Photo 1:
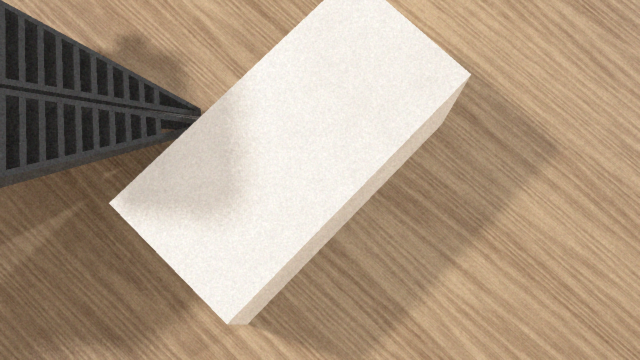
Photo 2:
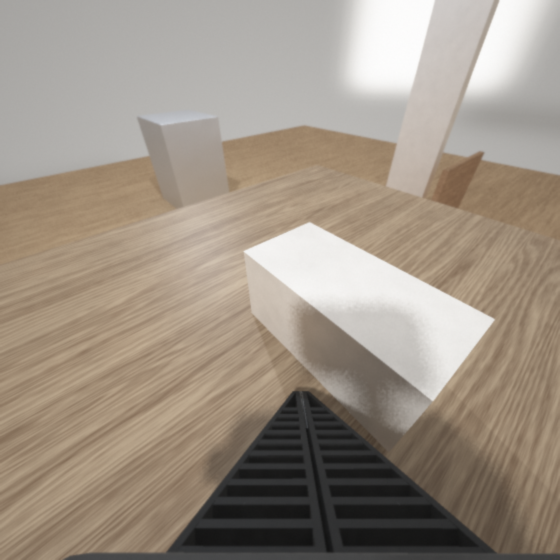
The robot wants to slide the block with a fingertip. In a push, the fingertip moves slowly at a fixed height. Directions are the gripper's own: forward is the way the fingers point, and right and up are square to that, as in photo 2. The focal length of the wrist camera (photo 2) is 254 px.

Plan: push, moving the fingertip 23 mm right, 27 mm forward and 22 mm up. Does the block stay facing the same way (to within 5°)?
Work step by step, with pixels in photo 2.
The push goes from (300, 398) to (330, 347).
In photo 2, it goes mostly up.
The center of mass is at (341, 315). Projected to the push's height, it's at (336, 336).
The push's line passes through the center of mass.
Pushing up, through the center of mass, slides it with almost no turn.
Answer: Yes

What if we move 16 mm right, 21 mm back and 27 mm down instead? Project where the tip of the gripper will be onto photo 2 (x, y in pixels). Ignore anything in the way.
(335, 471)

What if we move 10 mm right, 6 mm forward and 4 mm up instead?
(317, 388)
